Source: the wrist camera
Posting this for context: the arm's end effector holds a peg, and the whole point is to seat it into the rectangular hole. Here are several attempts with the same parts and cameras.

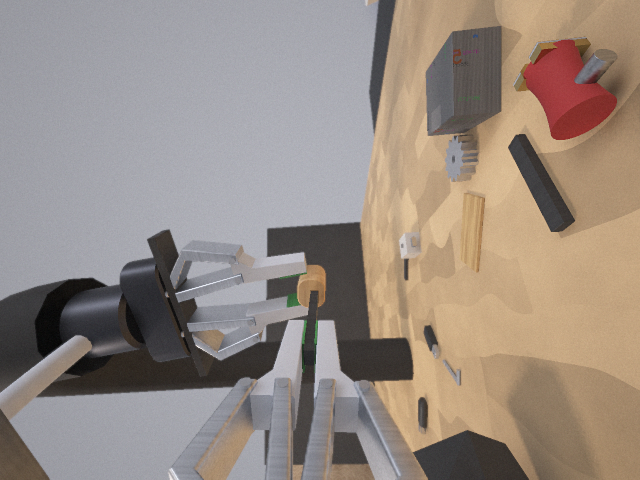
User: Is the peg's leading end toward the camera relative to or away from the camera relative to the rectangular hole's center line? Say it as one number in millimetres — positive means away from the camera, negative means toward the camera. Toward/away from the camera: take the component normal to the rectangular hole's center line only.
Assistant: -0.1
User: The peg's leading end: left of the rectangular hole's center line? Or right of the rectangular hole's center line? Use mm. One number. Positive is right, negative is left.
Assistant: -0.1
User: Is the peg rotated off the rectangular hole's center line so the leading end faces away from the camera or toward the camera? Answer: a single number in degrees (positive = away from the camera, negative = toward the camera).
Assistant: 0

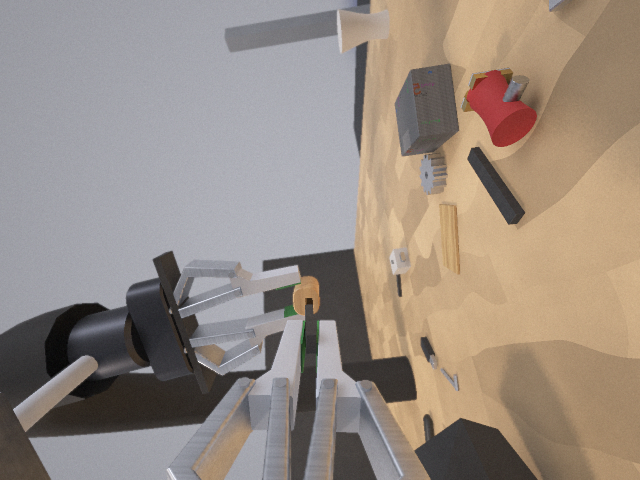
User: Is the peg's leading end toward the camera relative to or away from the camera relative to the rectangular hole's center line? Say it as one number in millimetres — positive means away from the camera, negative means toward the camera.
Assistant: 0.0
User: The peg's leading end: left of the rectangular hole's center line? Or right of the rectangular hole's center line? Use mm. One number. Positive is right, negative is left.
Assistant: 0.0
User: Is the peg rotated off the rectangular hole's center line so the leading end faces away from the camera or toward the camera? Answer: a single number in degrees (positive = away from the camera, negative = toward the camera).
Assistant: 11

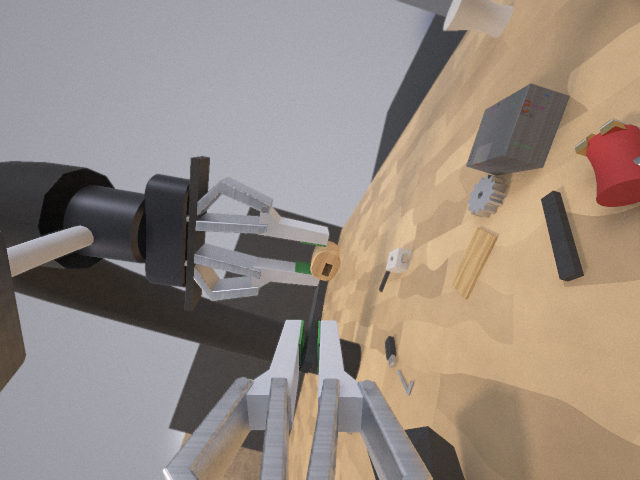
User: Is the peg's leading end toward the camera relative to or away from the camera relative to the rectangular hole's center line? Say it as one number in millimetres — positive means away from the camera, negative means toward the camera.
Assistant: 5.3
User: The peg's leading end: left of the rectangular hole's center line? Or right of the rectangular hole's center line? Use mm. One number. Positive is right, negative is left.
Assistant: -3.9
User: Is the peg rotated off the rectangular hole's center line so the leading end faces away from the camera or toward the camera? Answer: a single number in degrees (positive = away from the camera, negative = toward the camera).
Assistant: -15

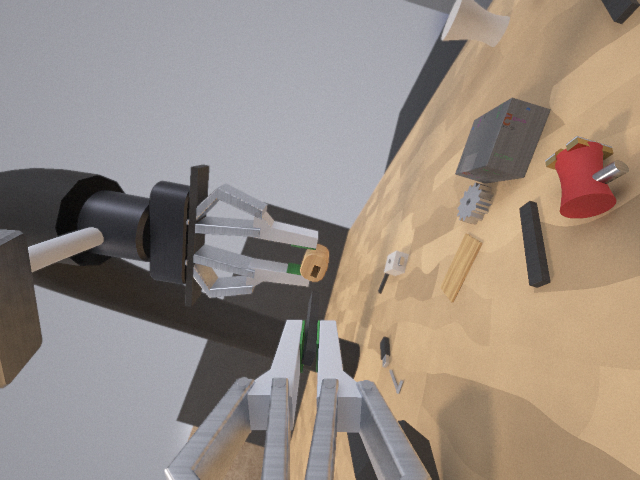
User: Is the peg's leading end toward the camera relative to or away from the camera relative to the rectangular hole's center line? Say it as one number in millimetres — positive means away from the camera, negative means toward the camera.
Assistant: 7.7
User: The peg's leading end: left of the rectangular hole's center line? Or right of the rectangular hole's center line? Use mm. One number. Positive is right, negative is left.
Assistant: 2.4

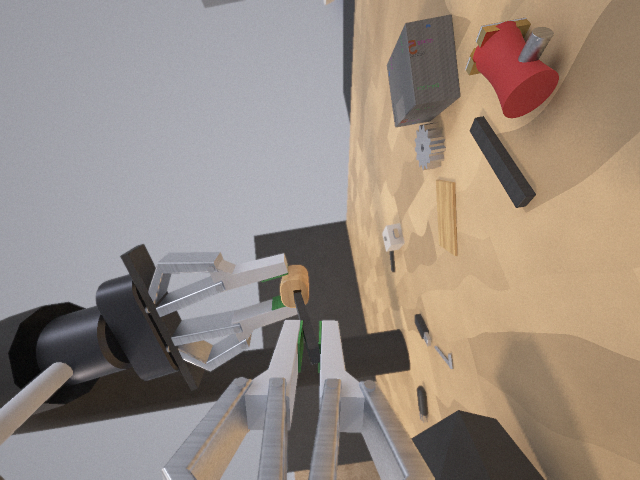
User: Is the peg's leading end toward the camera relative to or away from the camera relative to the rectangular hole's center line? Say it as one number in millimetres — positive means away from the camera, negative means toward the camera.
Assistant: 1.5
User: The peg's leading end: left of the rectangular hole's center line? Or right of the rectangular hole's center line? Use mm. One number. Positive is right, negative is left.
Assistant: 0.2
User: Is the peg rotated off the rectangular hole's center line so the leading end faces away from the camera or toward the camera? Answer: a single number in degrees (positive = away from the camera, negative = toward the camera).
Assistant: 2

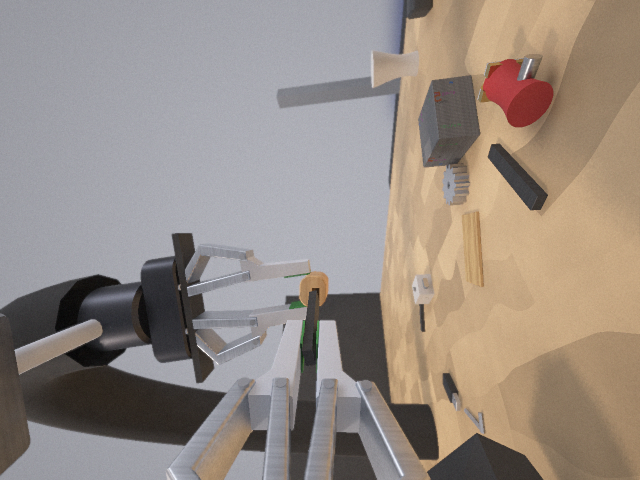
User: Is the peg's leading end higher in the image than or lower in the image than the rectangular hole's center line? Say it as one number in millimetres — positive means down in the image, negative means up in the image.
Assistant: 0.0
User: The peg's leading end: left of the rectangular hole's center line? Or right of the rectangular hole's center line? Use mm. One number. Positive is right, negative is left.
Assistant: 0.0
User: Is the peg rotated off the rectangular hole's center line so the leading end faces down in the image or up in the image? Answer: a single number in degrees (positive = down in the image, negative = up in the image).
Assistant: -16

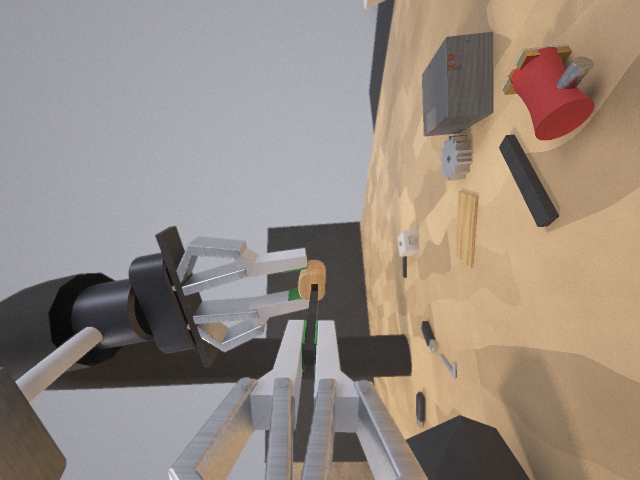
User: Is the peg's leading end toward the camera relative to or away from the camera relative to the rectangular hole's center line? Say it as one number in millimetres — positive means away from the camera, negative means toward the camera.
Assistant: 0.0
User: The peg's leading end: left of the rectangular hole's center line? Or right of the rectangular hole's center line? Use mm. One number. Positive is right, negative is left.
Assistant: 0.0
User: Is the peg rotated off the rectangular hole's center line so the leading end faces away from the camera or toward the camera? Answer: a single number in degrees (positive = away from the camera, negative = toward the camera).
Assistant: 0

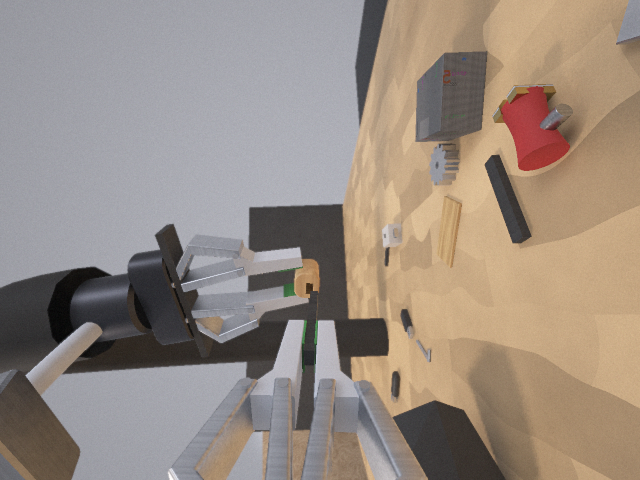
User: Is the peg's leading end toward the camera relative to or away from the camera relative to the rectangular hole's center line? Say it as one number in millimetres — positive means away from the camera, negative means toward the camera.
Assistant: -7.5
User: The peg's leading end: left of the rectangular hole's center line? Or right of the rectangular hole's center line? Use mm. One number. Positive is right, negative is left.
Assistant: 3.4
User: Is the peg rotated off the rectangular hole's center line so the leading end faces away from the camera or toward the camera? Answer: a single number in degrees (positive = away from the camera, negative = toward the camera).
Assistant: 5
